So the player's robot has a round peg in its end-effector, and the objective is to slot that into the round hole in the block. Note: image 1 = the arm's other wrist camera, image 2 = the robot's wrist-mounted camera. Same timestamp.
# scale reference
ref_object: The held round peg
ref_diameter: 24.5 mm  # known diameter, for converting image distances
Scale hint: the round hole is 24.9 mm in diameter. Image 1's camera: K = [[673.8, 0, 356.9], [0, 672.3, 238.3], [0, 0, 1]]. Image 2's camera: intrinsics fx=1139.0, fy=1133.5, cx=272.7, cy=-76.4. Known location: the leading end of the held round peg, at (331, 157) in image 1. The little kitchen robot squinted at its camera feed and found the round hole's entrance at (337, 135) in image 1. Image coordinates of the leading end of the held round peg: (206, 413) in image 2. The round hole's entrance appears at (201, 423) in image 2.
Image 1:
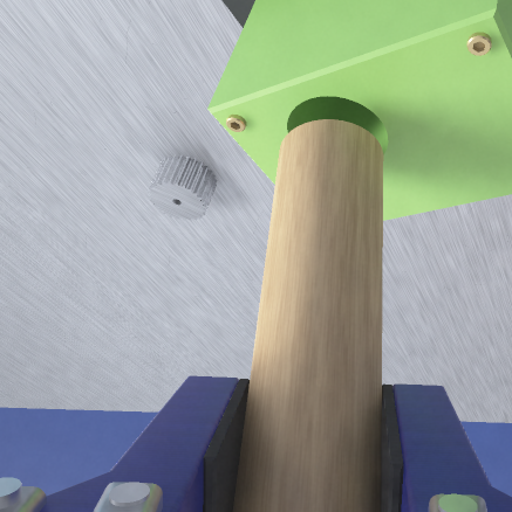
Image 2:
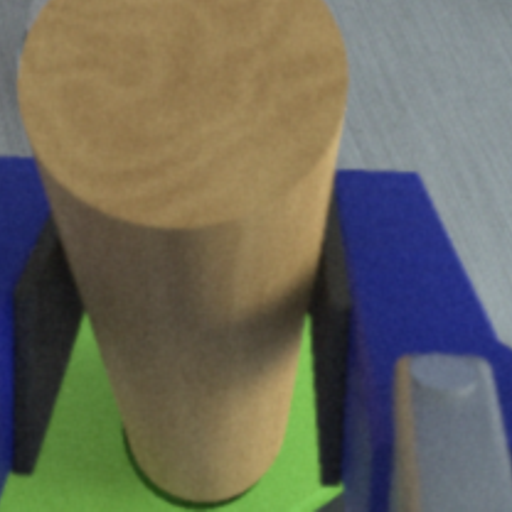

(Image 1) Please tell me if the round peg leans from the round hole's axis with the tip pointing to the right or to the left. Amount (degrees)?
Left, 8 degrees
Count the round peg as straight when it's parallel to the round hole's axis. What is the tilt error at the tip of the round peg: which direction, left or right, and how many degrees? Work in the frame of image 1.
Left, 8°
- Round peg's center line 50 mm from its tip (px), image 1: (318, 348)
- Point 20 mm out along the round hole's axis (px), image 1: (320, 198)
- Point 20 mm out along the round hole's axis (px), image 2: (218, 393)
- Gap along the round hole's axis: 7.2 mm
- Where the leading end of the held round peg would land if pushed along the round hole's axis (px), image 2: (200, 423)
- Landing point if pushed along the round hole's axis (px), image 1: (337, 135)
